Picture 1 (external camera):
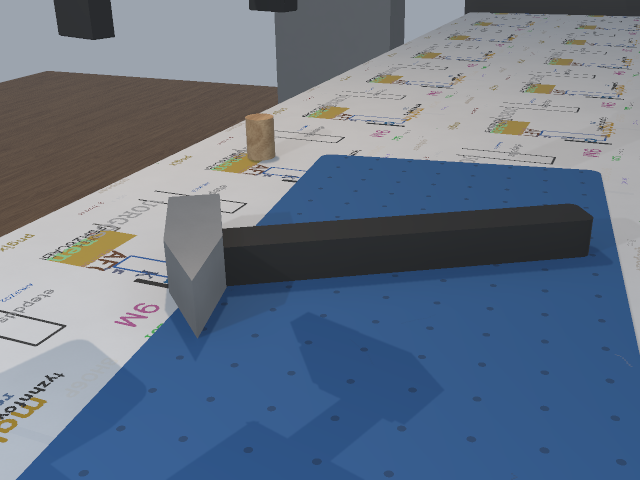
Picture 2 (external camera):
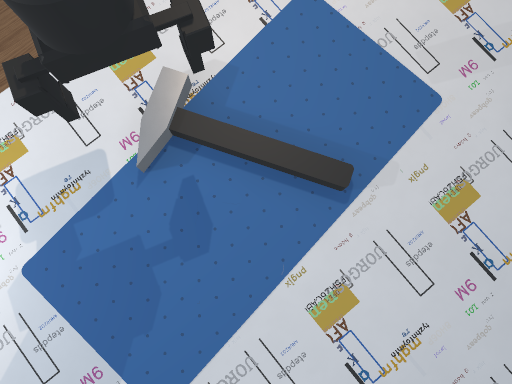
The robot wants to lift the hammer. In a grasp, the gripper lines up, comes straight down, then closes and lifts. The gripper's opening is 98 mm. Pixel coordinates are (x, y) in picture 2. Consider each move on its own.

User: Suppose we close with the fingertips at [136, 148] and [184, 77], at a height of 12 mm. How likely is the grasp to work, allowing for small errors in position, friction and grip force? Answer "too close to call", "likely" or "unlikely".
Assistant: unlikely

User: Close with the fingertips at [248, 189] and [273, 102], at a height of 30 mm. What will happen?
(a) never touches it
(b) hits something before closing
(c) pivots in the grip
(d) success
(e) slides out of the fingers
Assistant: a
